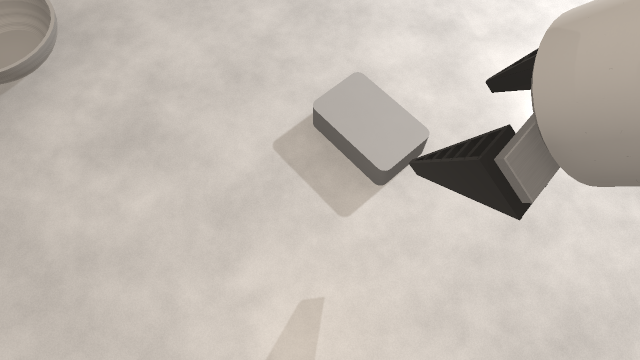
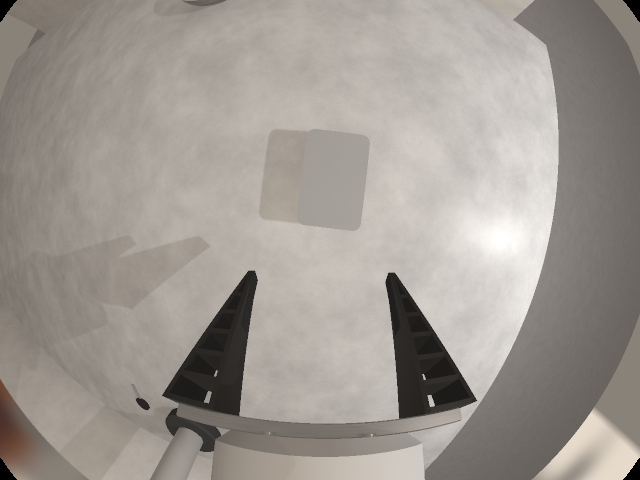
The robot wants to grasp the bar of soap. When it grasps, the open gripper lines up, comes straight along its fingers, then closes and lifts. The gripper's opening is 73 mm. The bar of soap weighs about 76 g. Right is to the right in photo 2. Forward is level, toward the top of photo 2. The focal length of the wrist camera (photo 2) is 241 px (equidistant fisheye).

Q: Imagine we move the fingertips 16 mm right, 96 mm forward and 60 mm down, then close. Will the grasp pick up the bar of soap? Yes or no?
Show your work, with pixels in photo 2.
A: Open fingertips: [296, 135] and [387, 138]
Their height above the table: 28 mm
Way in: clear.
Between the pads: nothing. They close 3 mm short of it.
Answer: No

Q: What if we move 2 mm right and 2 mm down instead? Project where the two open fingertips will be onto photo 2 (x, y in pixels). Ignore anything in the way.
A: [261, 274] and [389, 276]

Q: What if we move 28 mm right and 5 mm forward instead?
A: [305, 267] and [431, 267]

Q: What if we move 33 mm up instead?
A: [237, 295] and [405, 298]

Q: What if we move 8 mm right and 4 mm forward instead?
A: [270, 269] and [400, 270]
